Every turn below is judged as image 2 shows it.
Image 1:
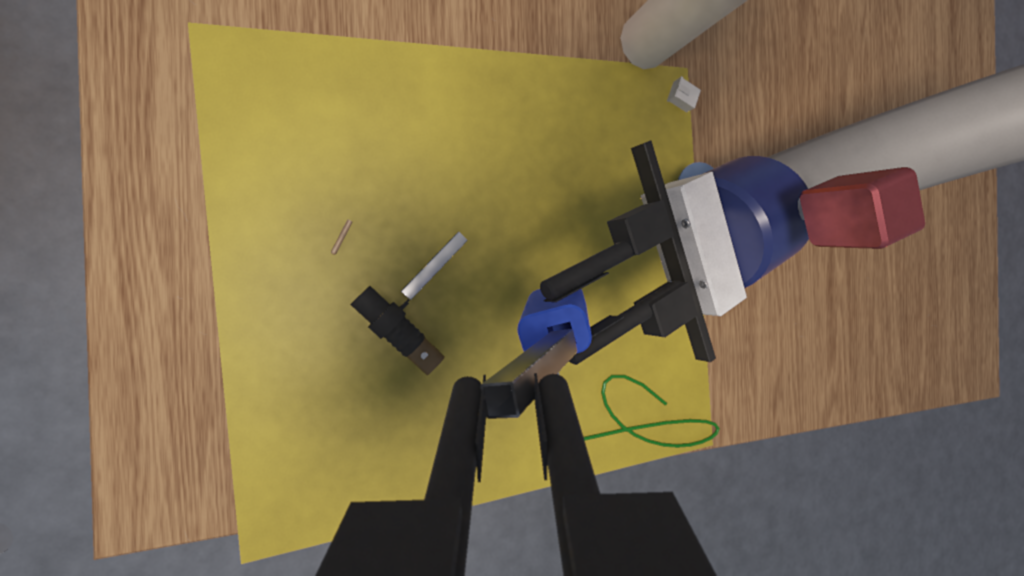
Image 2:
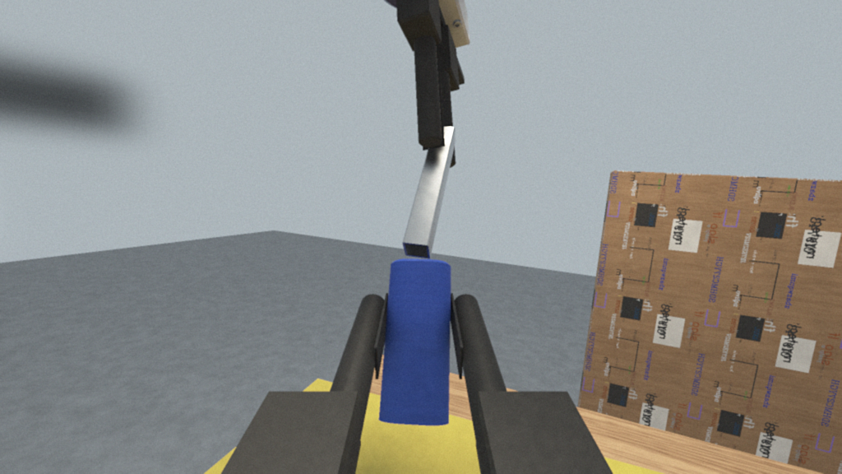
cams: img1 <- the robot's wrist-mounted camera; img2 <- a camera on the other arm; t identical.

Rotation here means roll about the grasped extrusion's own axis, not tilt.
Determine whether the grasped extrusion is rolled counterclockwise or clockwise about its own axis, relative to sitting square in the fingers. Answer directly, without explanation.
Clockwise
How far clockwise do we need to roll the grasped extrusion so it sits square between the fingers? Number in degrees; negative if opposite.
-11
